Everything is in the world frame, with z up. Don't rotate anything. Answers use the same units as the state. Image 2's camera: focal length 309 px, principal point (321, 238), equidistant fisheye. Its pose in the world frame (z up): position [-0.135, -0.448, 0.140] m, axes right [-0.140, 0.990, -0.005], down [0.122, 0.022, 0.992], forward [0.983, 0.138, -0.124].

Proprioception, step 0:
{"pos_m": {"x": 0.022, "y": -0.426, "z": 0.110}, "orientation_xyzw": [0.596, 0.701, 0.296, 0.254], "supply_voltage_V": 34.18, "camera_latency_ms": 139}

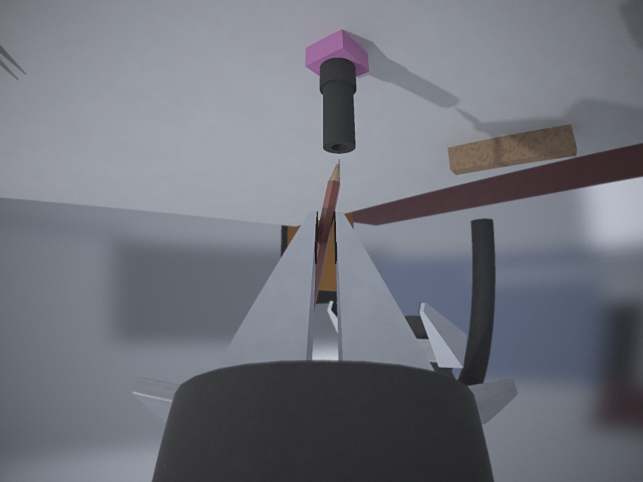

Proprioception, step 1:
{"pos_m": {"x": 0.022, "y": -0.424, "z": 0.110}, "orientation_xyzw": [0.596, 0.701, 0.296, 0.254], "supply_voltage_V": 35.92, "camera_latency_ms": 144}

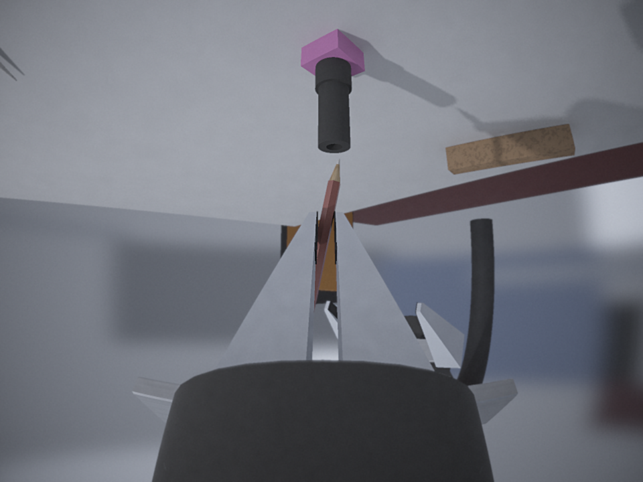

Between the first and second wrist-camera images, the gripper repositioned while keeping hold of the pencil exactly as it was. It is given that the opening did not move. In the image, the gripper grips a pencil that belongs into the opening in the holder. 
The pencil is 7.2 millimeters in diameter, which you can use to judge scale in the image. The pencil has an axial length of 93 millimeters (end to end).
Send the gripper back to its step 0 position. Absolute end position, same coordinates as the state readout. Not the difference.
{"x": 0.022, "y": -0.426, "z": 0.110}
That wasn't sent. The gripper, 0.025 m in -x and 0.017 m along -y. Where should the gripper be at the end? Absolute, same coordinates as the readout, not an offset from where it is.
{"x": -0.003, "y": -0.441, "z": 0.110}
